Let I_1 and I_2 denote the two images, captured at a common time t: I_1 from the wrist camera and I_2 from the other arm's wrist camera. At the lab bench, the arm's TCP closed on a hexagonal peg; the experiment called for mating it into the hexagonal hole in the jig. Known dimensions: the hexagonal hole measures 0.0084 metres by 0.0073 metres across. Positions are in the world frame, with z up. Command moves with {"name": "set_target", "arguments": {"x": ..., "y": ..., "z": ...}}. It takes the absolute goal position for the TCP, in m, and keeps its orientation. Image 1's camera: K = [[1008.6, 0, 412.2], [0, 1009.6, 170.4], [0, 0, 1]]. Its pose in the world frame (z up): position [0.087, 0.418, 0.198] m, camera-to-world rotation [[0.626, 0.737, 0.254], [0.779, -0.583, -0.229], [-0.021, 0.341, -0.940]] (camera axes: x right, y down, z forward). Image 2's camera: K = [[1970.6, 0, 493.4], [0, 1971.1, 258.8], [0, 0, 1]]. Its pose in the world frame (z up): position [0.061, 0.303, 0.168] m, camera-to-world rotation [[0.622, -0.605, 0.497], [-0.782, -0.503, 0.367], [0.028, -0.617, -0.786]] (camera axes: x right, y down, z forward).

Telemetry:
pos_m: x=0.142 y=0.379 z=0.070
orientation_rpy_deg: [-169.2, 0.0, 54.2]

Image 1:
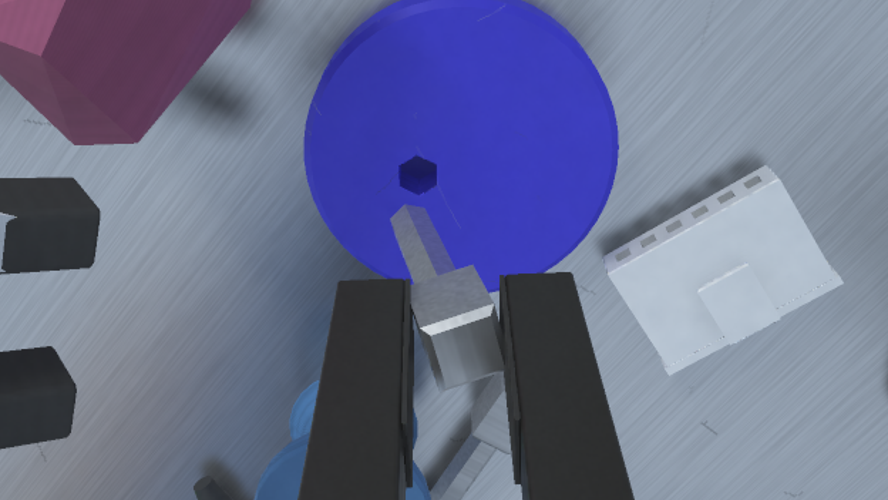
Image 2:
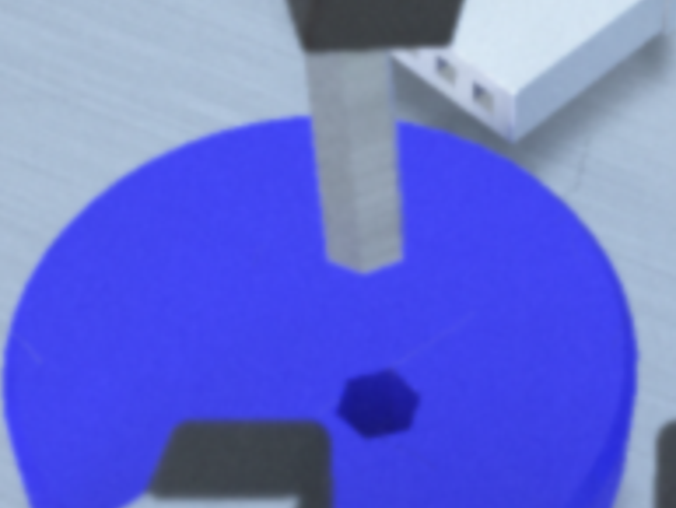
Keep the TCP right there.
{"name": "set_target", "arguments": {"x": 0.142, "y": 0.379, "z": 0.070}}
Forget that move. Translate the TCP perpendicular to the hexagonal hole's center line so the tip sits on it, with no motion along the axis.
{"name": "set_target", "arguments": {"x": 0.143, "y": 0.379, "z": 0.070}}
